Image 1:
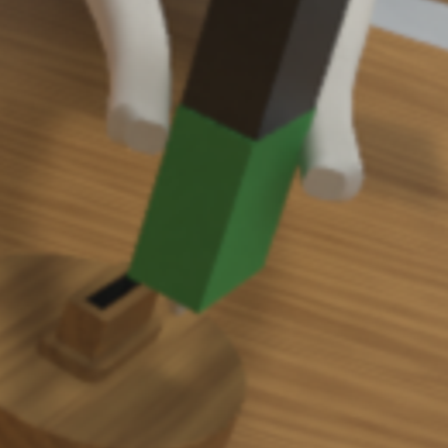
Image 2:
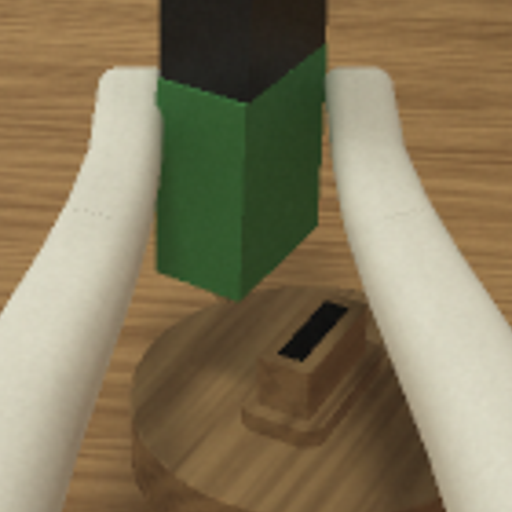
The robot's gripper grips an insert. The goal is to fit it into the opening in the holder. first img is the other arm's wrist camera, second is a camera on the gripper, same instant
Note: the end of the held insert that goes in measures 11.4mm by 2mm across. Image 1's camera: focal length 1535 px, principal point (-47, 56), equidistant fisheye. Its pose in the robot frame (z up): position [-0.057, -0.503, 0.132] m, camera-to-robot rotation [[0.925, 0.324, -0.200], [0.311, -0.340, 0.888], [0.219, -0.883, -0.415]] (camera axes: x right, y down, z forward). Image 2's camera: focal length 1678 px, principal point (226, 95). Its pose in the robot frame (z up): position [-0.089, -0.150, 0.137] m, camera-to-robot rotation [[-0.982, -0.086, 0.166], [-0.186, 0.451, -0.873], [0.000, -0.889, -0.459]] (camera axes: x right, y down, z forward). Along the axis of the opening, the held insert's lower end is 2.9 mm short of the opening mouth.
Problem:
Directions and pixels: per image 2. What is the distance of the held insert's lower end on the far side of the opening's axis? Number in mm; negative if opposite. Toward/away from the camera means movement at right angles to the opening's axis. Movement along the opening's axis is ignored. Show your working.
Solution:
Image 2: bottom at (237, 288), opening at (314, 330)
Image 1: bottom at (185, 306), opening at (116, 289)
Let g be the gap along the axis, d the offset away from image 2's camera, and s the offset to the right in image 2
s ≈ -9.5 mm
In image 2 it looks 4.7 mm out along the axis: 0.82 g + 0.58 d + 0.02 s = 4.7
In image 1 it looks 0.8 mm out along the axis: 0.86 g - 0.52 d - 0.05 s = 0.8
Solving: g = 3.0 mm, d = 4.3 mm
Answer: 4.3
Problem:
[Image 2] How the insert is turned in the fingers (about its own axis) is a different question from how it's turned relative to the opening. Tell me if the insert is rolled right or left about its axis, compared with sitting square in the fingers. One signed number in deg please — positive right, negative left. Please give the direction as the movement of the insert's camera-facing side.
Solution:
-31
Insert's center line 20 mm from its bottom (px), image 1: (225, 182)
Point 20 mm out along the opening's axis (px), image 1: (156, 169)
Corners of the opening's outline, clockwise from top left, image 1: (82, 299), (129, 269), (148, 280), (103, 311)
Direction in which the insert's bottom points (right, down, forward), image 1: [-0.20, 0.89, 0.40]
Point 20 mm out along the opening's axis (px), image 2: (318, 187)
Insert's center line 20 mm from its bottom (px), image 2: (241, 147)
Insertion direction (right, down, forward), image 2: [0.00, 0.89, 0.46]
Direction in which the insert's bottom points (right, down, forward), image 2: [-0.02, 0.88, 0.47]
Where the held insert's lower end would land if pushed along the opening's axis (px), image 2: (237, 308)
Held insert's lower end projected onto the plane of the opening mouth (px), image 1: (179, 323)
